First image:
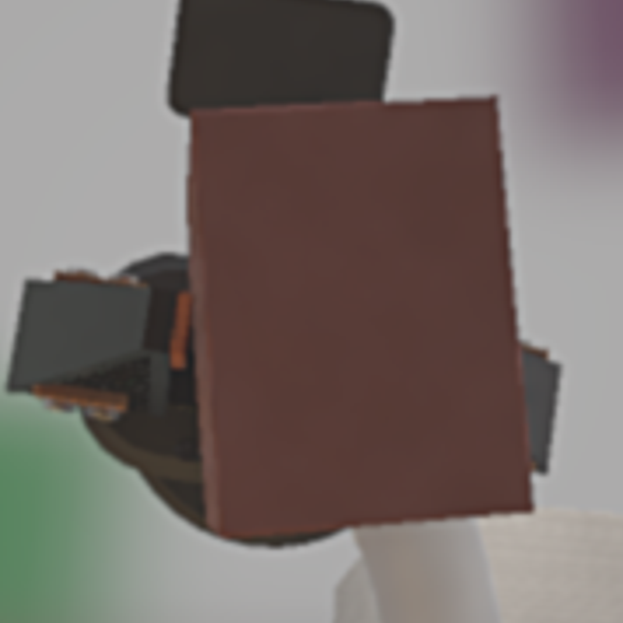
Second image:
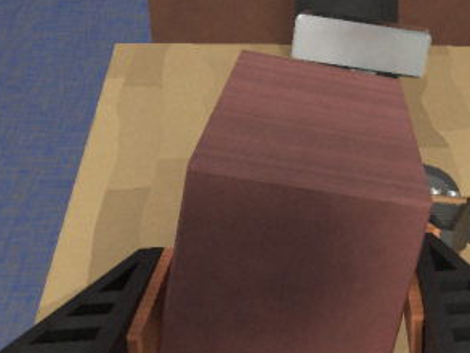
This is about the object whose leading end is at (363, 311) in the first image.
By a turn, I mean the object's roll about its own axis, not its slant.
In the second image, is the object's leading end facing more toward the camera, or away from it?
Away
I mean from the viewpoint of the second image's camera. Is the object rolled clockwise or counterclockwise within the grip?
Clockwise
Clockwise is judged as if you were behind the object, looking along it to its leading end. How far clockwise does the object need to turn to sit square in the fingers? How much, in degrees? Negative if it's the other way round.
-13.0
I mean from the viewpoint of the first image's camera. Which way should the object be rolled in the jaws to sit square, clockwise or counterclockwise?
Clockwise
